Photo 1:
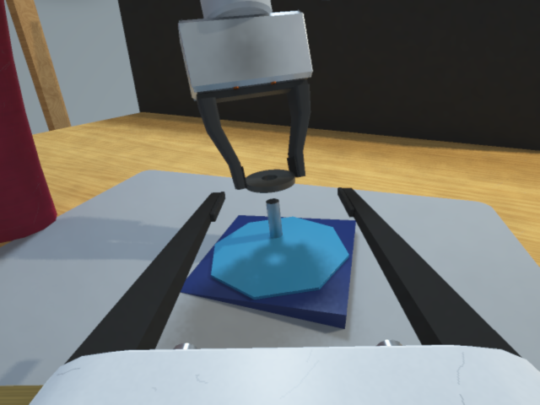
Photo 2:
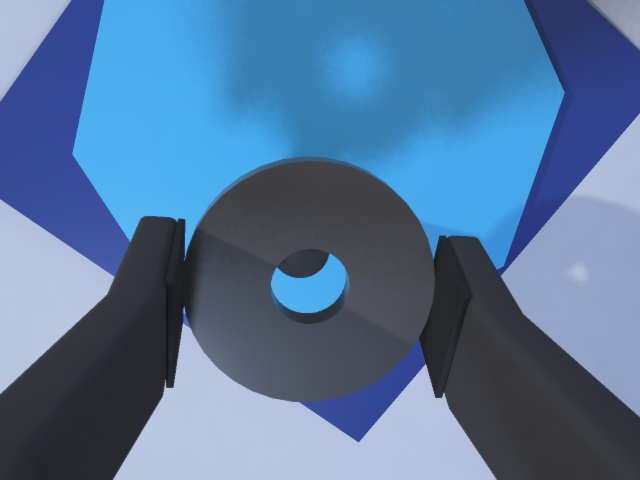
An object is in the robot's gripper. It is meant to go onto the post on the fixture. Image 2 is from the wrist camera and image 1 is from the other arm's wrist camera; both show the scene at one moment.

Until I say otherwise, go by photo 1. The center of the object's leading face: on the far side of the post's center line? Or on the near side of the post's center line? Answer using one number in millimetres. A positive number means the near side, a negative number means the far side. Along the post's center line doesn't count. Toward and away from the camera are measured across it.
0
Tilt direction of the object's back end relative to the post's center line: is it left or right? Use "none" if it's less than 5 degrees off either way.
none
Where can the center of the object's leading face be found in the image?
(270, 183)
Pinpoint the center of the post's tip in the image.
(272, 201)
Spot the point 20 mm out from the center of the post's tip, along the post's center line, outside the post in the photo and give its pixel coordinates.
(270, 182)
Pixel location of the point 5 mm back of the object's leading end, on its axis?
(269, 178)
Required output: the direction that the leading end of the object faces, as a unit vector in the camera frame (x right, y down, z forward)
[0.10, 0.91, 0.41]
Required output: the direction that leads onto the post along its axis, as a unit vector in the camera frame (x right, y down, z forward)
[0.11, 0.90, 0.41]
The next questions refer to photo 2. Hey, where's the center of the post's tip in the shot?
(300, 250)
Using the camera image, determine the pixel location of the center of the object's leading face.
(308, 277)
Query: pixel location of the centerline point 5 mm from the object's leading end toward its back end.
(309, 285)
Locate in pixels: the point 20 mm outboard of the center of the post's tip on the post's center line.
(307, 276)
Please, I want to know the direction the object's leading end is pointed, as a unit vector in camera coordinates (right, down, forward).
[-0.09, -0.26, 0.96]
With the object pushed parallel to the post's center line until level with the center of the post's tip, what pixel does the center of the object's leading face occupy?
(301, 252)
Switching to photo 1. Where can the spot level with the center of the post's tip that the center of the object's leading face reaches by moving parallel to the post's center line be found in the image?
(272, 201)
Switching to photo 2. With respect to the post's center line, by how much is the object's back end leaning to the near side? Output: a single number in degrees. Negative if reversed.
0
